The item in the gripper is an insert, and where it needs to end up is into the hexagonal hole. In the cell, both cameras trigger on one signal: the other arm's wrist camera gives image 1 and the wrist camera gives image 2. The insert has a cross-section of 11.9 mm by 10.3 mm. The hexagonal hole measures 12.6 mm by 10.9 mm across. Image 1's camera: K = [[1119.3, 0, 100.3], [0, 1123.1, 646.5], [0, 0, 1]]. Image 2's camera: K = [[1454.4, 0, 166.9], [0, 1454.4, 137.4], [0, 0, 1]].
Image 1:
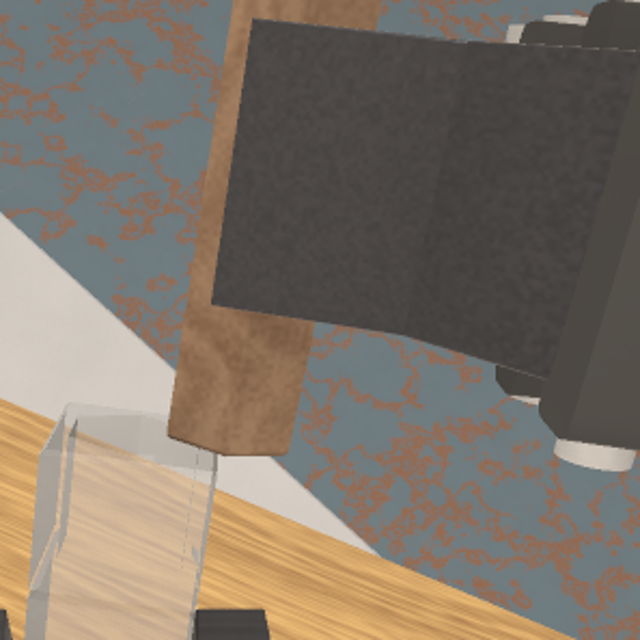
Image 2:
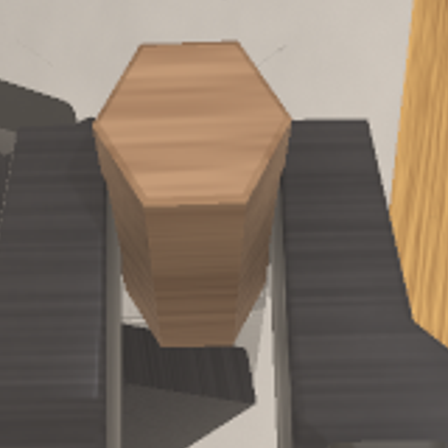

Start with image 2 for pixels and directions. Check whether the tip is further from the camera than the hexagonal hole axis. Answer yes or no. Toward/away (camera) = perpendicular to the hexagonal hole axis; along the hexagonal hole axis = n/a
no
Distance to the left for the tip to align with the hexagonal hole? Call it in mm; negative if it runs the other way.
1.6
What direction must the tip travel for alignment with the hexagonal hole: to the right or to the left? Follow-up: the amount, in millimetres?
1.6 mm left
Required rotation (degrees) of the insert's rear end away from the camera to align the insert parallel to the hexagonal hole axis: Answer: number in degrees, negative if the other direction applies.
1.2
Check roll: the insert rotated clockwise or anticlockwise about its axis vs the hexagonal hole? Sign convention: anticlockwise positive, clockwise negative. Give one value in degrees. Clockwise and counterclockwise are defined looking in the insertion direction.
-0.9
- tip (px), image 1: (227, 438)
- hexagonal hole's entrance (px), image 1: (136, 434)
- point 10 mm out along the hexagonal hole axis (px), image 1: (150, 314)
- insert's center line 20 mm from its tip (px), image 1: (272, 189)
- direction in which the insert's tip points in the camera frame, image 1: [-0.12, 0.88, 0.45]
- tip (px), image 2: (195, 287)
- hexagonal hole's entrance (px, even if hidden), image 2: (172, 203)
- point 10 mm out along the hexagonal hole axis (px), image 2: (170, 163)
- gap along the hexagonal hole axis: 0.2 mm
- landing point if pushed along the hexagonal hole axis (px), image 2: (195, 288)
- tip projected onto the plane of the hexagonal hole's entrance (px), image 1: (226, 441)
